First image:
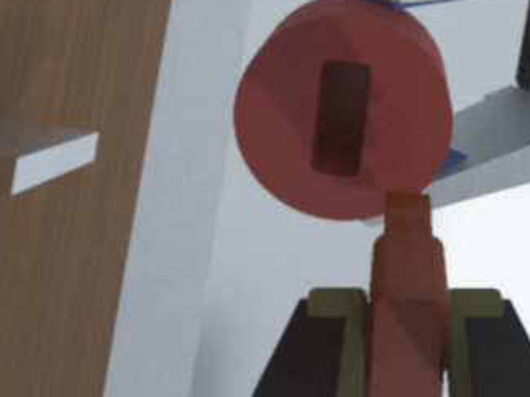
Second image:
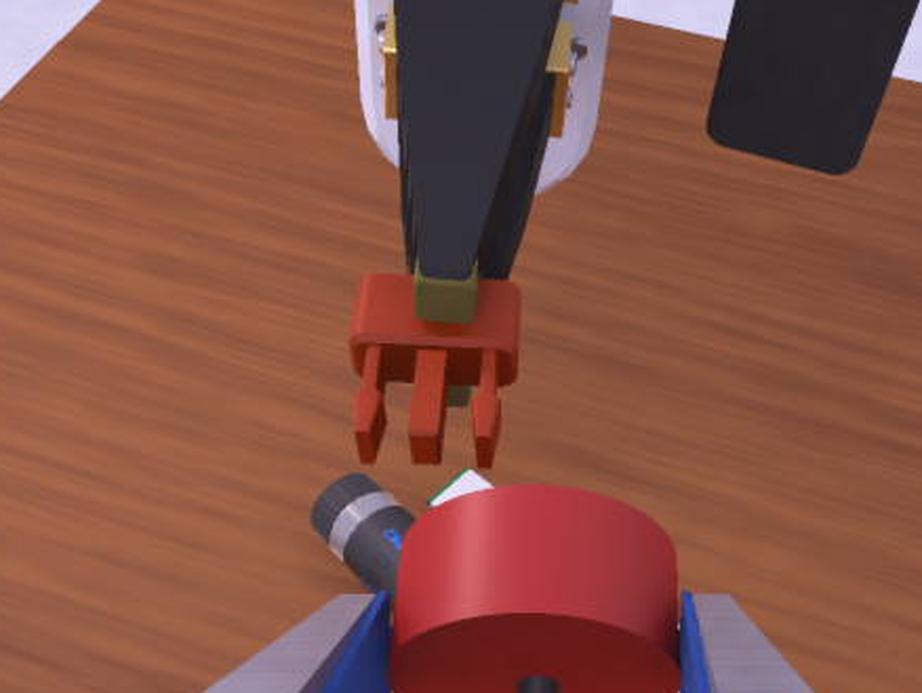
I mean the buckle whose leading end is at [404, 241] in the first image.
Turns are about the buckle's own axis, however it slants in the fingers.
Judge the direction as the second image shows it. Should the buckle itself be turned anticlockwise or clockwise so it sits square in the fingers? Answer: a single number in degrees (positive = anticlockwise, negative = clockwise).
-3
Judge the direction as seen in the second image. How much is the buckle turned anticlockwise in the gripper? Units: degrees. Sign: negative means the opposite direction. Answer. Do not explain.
3
